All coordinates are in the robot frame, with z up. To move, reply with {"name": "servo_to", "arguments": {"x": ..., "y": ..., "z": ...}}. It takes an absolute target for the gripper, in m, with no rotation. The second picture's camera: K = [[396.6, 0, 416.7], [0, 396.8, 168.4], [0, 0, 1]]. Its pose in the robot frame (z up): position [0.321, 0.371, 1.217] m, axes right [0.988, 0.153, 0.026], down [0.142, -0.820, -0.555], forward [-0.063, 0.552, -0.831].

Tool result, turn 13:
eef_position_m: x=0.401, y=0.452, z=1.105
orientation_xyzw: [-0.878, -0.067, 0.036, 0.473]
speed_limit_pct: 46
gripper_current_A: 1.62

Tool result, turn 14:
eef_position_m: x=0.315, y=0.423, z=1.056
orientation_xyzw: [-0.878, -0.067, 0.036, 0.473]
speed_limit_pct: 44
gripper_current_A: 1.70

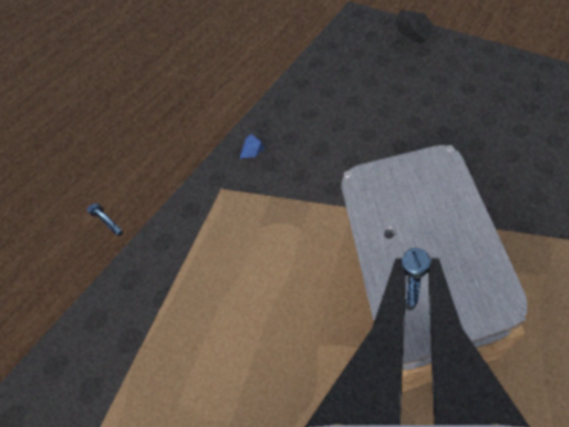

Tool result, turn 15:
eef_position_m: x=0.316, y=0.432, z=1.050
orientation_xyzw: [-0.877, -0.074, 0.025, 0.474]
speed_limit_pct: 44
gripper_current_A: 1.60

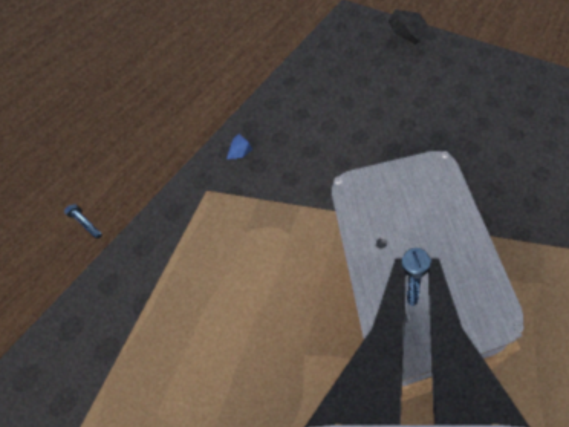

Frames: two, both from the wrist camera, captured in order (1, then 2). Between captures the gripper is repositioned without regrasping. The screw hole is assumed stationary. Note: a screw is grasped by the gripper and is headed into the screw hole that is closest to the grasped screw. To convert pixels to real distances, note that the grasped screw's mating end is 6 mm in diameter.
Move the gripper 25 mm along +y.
{"name": "servo_to", "arguments": {"x": 0.316, "y": 0.457, "z": 1.050}}
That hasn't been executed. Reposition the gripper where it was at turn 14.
{"name": "servo_to", "arguments": {"x": 0.315, "y": 0.423, "z": 1.056}}
